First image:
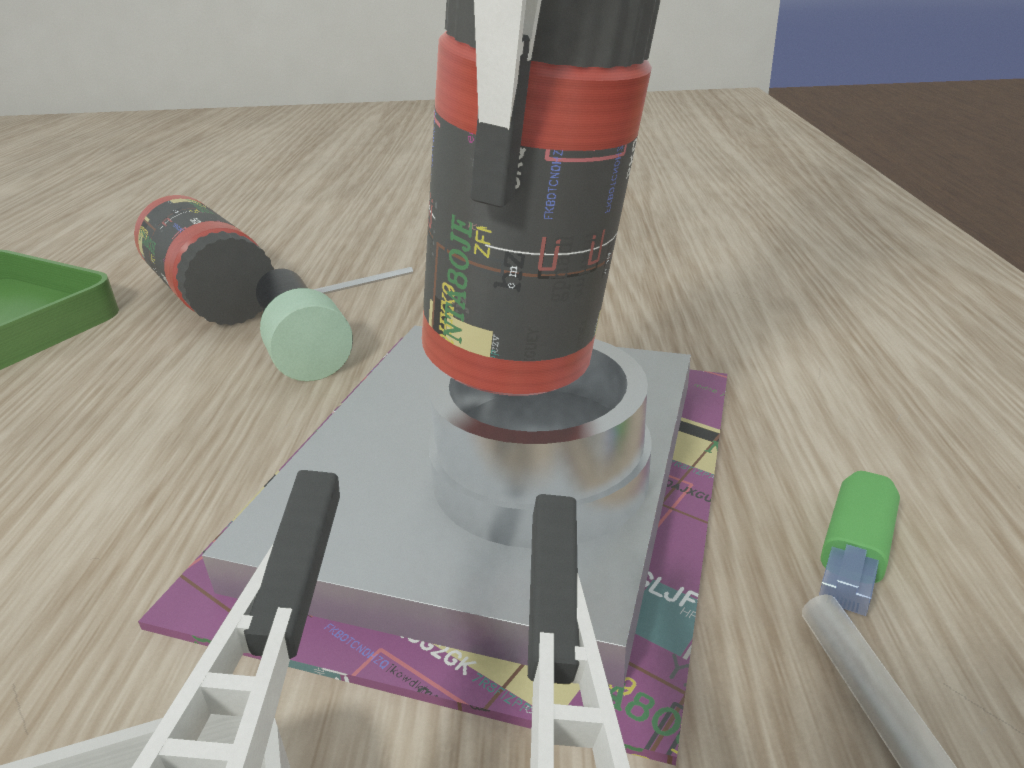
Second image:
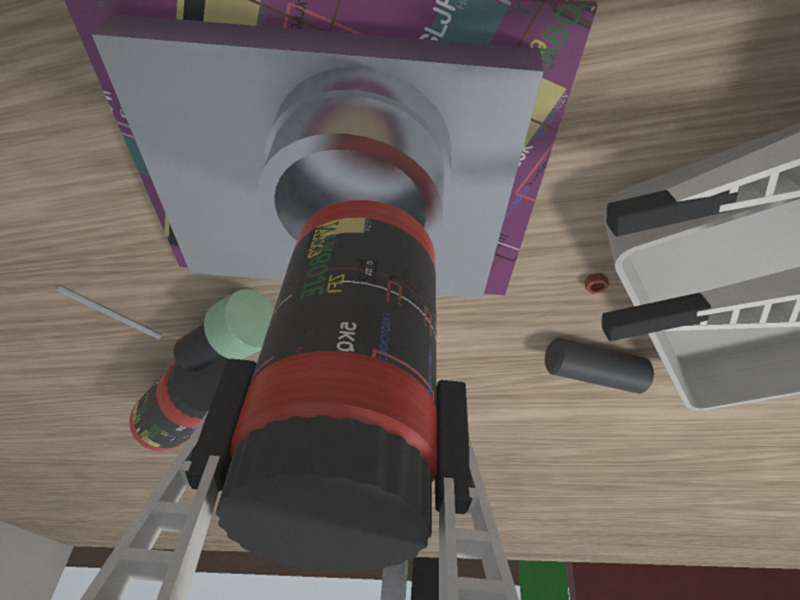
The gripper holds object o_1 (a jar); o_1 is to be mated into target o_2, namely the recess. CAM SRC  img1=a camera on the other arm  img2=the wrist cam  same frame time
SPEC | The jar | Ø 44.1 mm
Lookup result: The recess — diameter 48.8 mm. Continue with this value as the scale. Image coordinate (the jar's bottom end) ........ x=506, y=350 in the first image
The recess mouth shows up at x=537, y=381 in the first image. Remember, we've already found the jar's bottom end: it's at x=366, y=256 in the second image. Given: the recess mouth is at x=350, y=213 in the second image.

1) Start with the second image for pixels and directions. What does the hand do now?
Swing the jar's tail end 10° away from the camera, pivoting on its leading end. Move the jar 7.4 mm left and 5.4 mm towards the camera. Then slide it straight in.
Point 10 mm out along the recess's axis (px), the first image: x=536, y=348
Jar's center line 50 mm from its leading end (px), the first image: x=531, y=162
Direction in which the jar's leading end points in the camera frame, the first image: [-0.12, 0.81, 0.57]
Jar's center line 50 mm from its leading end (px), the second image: x=347, y=380
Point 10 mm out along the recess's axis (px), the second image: x=346, y=235
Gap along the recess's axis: 12.2 mm
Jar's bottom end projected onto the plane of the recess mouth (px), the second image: x=370, y=229
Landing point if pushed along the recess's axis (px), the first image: x=508, y=390
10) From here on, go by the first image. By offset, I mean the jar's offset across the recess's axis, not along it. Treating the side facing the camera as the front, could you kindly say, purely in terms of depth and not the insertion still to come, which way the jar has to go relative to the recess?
Toward the back
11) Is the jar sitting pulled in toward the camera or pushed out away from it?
Pulled in toward the camera, 4.2 mm.
